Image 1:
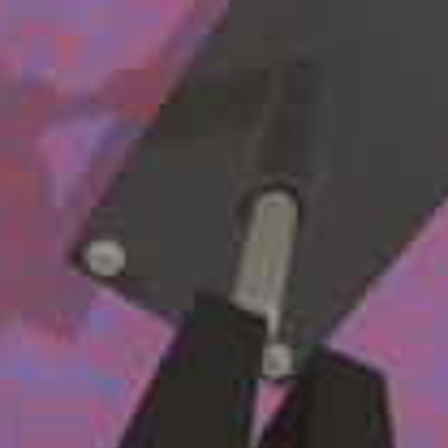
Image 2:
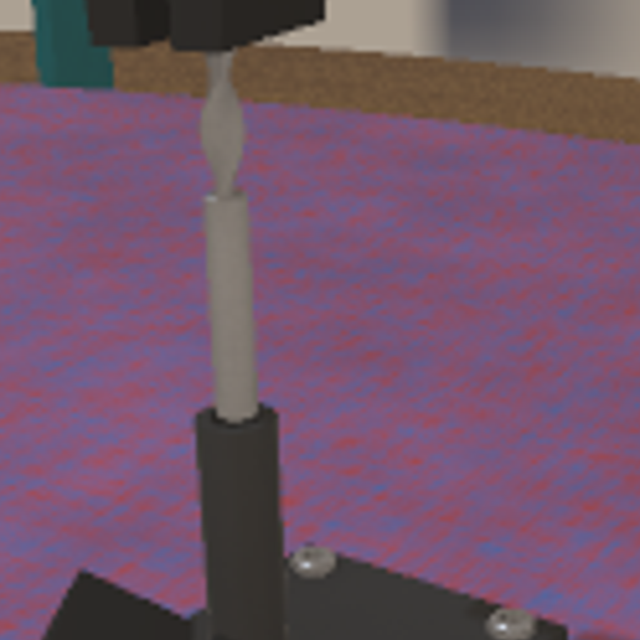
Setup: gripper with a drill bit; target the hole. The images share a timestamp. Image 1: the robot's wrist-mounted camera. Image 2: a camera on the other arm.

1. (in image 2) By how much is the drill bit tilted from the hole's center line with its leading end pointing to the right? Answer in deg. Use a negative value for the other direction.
0
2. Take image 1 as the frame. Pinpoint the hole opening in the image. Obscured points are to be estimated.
(277, 208)
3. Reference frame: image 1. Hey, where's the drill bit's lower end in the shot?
(275, 208)
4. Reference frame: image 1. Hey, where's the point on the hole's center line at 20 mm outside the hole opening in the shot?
(261, 295)
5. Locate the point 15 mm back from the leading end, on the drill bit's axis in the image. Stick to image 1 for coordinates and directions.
(263, 270)
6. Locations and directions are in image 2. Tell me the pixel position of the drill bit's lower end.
(237, 415)
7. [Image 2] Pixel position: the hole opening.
(235, 416)
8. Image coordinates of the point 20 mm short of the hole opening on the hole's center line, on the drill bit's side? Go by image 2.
(225, 241)
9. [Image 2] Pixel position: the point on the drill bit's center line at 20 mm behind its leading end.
(227, 240)
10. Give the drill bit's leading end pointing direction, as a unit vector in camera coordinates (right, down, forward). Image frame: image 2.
[0.03, 0.85, 0.53]
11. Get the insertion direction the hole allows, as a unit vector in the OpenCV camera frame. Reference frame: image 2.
[0.03, 0.85, 0.53]
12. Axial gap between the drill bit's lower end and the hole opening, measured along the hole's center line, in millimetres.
0.2 mm
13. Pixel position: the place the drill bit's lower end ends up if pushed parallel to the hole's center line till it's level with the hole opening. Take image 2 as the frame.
(237, 417)
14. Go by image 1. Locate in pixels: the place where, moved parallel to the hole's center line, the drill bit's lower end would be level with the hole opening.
(275, 207)
